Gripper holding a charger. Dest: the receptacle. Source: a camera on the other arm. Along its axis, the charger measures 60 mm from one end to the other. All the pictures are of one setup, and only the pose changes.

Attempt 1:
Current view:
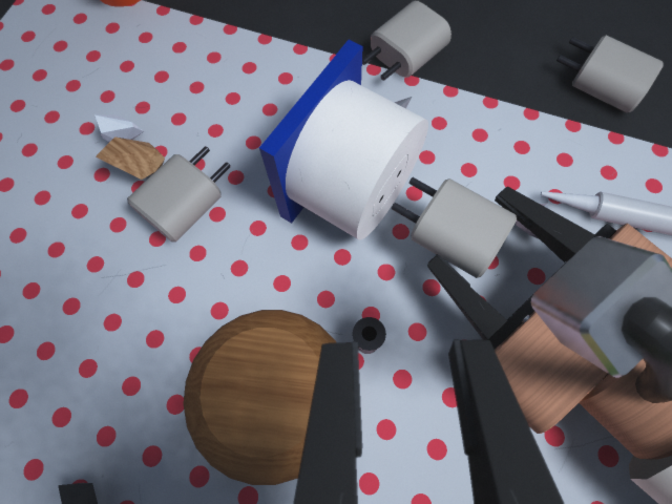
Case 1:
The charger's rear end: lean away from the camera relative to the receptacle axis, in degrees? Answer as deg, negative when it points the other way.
0
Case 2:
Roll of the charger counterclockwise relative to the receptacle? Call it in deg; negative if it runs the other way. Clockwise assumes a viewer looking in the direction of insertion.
0

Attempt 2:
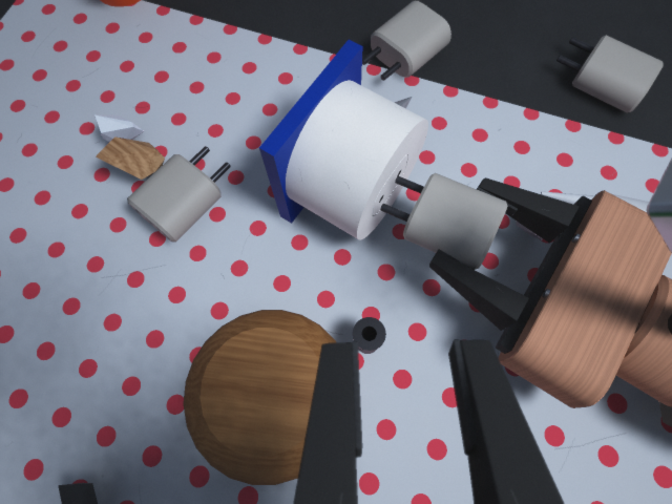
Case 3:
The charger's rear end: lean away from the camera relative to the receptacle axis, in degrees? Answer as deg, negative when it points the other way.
1
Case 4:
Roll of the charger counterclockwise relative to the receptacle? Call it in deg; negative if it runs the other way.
0

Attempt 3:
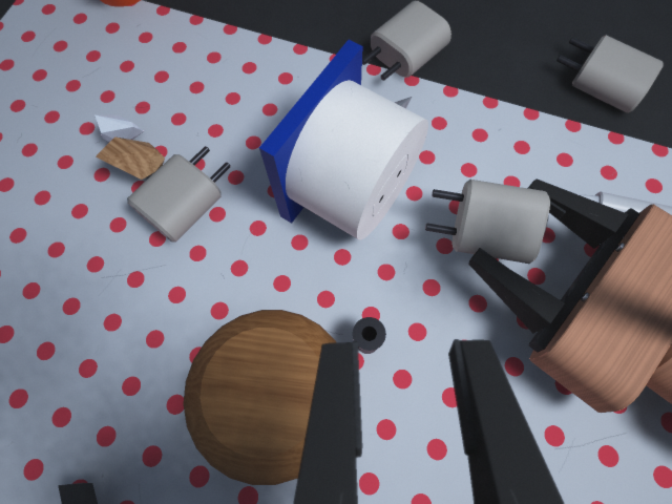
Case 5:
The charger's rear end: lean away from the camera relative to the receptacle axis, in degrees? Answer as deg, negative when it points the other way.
11
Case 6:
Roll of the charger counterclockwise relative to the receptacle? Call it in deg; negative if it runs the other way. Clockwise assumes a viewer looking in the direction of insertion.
31

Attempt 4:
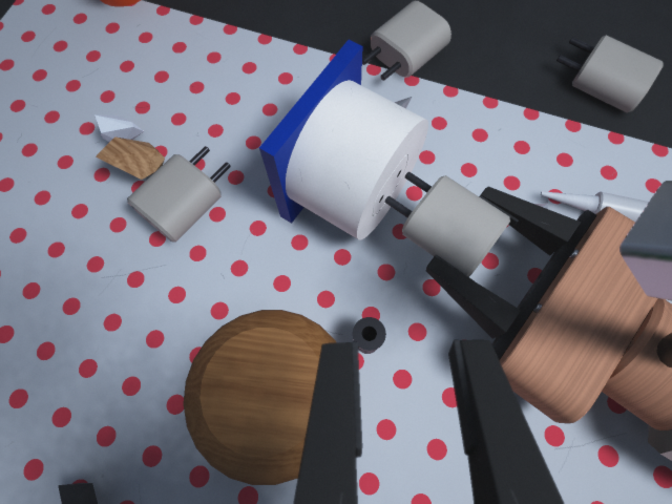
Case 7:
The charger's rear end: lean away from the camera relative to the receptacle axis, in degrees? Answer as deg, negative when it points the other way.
-1
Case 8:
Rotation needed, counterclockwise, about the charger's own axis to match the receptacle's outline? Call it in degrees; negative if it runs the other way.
0

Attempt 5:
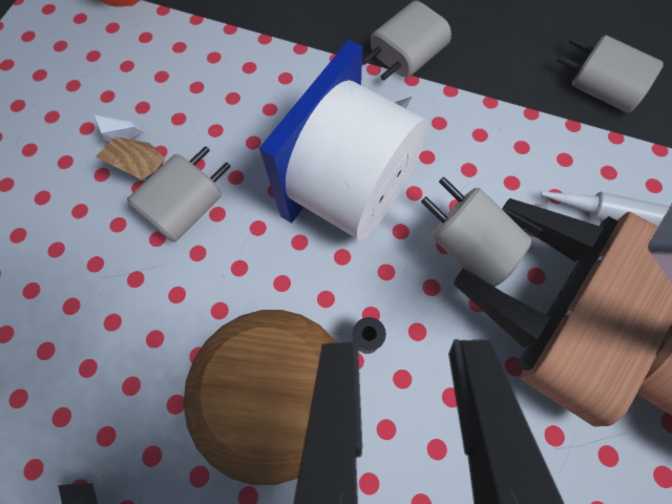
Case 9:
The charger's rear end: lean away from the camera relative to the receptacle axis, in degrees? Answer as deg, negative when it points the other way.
11
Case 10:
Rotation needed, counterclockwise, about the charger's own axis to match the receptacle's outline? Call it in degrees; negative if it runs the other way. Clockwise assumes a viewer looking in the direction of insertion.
13

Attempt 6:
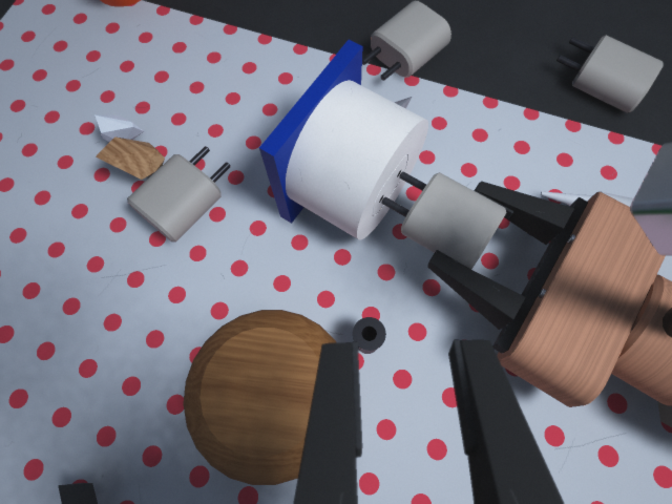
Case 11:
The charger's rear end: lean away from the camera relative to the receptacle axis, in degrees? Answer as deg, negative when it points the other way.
0
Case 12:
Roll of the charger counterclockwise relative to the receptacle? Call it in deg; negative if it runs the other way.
0

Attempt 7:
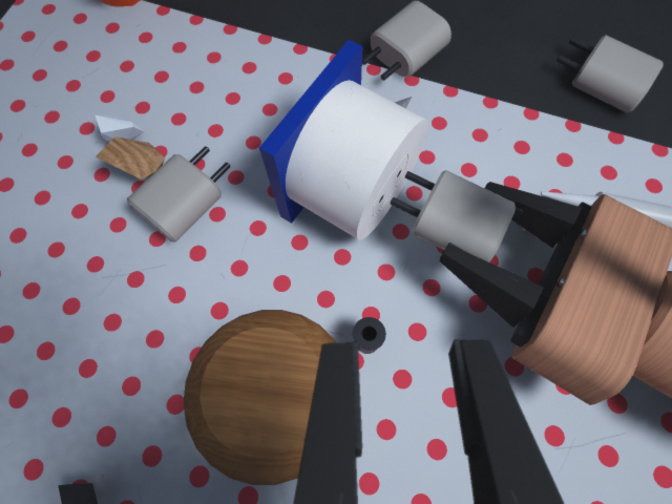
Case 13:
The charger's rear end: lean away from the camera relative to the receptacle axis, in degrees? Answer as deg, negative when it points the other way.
5
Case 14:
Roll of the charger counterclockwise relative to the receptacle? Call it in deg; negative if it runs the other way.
-4

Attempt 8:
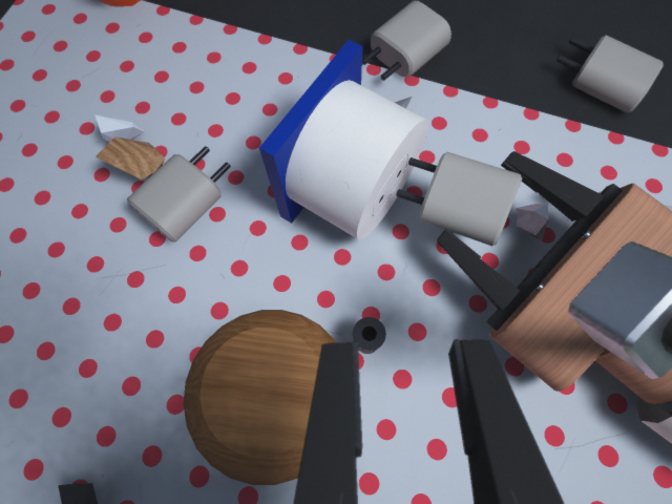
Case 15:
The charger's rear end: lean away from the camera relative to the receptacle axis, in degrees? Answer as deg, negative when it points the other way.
-1
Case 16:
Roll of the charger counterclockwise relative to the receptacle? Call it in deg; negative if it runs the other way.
21
